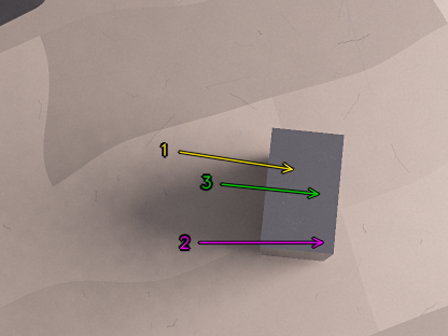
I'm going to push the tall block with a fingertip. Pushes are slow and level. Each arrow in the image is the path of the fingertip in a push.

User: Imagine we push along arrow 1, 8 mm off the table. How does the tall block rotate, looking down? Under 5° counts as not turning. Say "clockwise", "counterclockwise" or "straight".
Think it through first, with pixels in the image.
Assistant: The push goes from (179, 152) to (292, 169).
In the image, it goes mostly right.
The center of mass is at (299, 199). Projected to the push's height, it's at (298, 205).
The push's line passes above the center of mass.
Pushing right, above the center of mass, turns it clockwise.
Answer: clockwise
